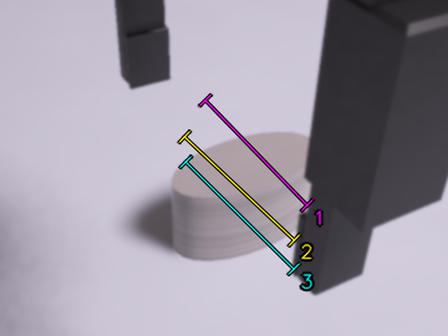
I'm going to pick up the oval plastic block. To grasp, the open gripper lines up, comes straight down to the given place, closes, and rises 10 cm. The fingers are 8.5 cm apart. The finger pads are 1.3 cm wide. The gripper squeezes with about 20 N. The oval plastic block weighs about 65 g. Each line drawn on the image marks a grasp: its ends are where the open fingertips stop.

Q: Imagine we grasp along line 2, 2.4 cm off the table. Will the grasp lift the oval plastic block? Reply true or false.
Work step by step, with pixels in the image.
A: Open fingertips: (184, 136) and (294, 240)
Way in: clear.
The fingers overlap it by 1.3 cm from their tips.
Width at the pads: 3.5 cm
Once gripped, the pads press on it head-on.
Weight: about 65 g
Center of mass: (245, 194), 0.4 cm horizontally from the middle of where it's gripped
The pads can hold that.
Answer: true
